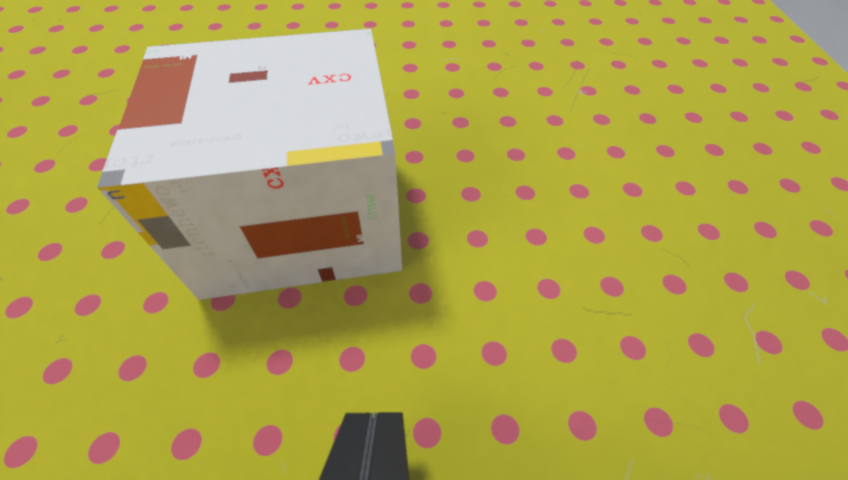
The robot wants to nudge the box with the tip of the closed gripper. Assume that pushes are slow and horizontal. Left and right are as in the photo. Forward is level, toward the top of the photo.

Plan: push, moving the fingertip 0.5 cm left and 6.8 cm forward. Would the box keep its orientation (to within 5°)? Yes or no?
No

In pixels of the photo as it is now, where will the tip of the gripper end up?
[372, 226]
